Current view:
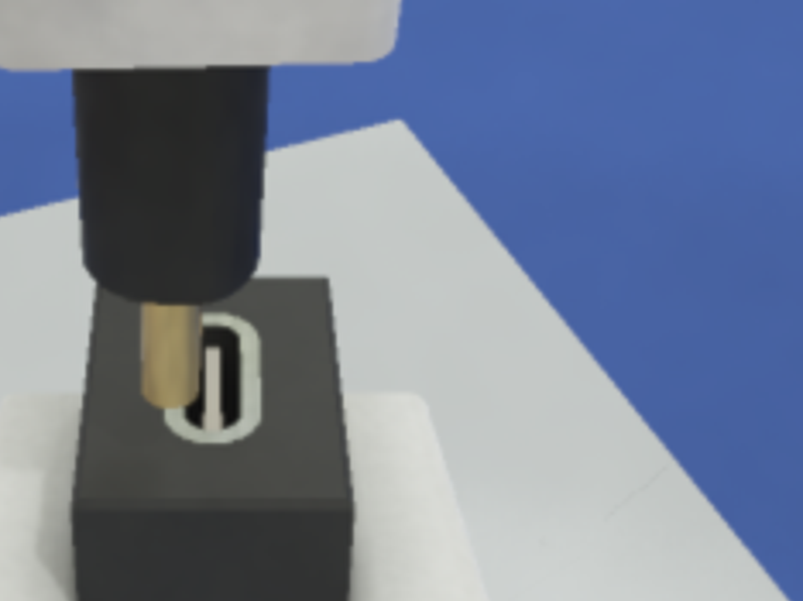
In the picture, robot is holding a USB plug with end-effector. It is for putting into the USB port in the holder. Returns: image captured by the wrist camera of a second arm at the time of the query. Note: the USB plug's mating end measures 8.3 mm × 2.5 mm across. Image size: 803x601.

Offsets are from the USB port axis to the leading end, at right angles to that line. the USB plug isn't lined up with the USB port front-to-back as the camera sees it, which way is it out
forward, toward the camera
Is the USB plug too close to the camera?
Yes.
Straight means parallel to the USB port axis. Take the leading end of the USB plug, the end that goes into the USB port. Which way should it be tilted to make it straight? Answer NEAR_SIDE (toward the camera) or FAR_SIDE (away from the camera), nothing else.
NEAR_SIDE
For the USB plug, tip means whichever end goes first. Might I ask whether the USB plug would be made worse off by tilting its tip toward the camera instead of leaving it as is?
No
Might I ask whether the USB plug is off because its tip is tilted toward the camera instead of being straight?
No
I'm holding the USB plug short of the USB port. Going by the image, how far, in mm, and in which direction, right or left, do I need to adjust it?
1.8 mm, right
